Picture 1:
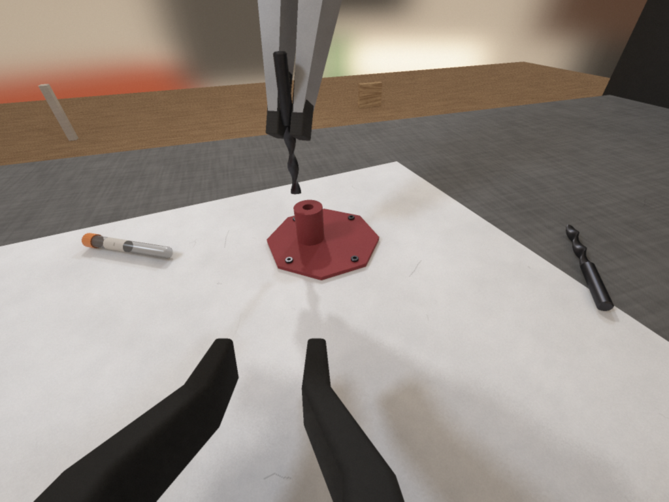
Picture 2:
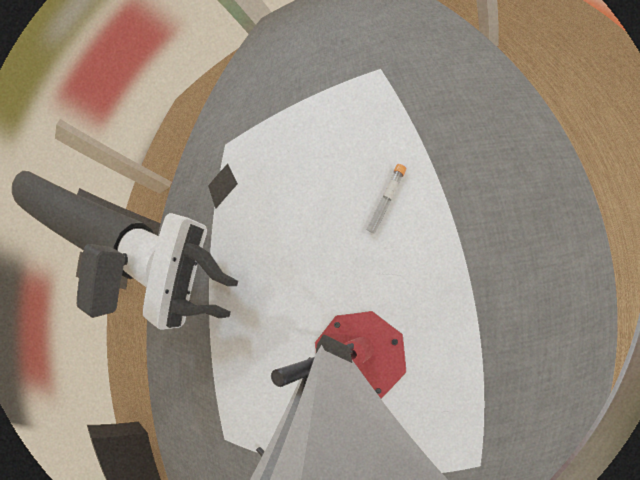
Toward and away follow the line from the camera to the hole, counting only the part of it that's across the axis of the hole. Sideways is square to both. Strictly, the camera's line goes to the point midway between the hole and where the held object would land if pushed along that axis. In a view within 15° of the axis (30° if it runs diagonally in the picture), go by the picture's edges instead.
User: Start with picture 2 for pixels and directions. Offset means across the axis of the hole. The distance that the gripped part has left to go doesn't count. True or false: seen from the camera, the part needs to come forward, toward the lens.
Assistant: False

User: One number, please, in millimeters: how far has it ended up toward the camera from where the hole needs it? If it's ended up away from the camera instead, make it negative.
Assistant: +6 mm

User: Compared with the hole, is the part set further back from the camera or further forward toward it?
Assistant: Further forward

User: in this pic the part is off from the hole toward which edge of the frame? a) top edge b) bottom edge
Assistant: a

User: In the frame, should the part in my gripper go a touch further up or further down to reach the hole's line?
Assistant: down
